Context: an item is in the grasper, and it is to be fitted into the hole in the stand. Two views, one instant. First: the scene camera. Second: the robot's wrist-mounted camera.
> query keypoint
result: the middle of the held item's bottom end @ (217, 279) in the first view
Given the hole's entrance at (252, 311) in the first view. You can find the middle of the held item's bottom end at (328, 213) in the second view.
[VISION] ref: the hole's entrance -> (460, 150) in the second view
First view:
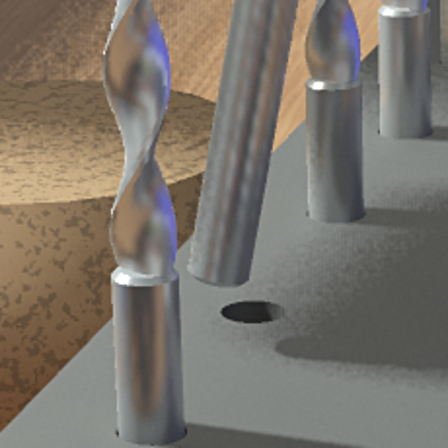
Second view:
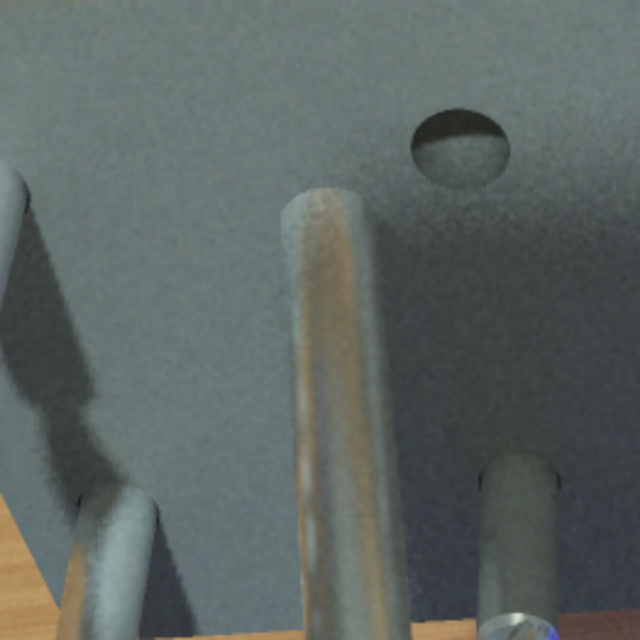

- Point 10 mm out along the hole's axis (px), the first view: (249, 216)
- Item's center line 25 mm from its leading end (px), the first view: (261, 28)
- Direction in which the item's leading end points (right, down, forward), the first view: [-0.10, 0.96, 0.27]
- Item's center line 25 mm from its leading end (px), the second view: (353, 566)
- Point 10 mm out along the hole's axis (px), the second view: (455, 258)
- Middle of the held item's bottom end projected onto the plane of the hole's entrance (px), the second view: (335, 148)
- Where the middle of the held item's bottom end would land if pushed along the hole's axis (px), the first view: (219, 338)

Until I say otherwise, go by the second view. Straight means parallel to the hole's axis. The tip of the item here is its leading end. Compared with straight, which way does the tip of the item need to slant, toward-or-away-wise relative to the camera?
Away from the camera

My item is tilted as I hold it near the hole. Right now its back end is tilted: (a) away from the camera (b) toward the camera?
a

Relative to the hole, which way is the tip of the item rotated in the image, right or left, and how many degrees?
Left, 7 degrees

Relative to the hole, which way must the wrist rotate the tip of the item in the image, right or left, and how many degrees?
Right, 7 degrees
